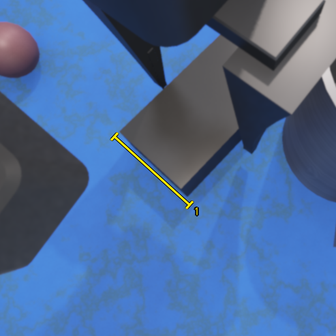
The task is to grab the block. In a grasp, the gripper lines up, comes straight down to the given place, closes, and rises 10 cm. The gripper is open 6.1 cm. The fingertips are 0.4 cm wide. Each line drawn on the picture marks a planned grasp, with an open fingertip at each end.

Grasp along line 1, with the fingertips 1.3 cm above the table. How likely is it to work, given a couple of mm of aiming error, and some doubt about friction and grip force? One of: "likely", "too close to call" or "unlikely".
unlikely
